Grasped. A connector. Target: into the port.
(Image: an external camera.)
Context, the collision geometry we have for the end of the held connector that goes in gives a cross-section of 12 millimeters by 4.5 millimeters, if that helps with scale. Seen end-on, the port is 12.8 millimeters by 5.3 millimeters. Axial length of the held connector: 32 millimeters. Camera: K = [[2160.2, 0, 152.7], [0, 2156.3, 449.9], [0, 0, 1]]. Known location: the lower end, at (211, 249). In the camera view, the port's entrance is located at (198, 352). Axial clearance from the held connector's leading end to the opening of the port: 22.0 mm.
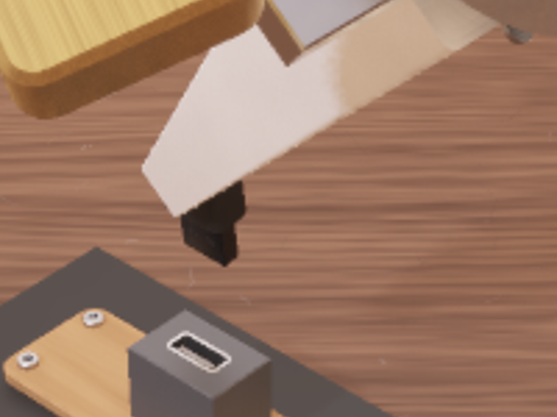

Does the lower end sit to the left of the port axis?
No
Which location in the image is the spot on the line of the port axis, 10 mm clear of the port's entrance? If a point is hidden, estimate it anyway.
(198, 315)
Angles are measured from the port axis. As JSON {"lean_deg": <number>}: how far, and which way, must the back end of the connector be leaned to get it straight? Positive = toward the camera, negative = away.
{"lean_deg": -8}
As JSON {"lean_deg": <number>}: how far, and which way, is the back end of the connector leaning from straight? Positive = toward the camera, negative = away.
{"lean_deg": 8}
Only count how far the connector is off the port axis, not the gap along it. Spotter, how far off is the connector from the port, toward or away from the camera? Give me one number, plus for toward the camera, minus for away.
-7.0 mm
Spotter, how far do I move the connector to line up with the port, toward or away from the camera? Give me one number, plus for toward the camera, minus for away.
+7.0 mm
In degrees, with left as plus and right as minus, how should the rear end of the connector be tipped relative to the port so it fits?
-5°
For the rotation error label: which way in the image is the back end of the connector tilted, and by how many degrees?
Left, 5°
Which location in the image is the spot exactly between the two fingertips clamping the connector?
(194, 171)
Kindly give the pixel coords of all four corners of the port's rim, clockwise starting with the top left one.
(169, 345), (186, 334), (229, 359), (212, 370)
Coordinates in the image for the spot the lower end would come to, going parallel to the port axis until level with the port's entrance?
(213, 331)
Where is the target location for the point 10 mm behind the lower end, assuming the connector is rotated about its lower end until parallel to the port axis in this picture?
(210, 211)
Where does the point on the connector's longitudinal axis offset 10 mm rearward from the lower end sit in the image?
(206, 215)
